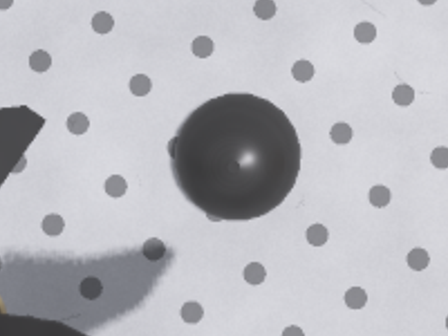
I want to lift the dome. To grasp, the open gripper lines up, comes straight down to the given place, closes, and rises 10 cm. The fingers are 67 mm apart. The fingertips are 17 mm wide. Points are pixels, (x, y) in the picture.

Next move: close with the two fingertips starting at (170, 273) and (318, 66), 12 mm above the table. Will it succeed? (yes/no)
no
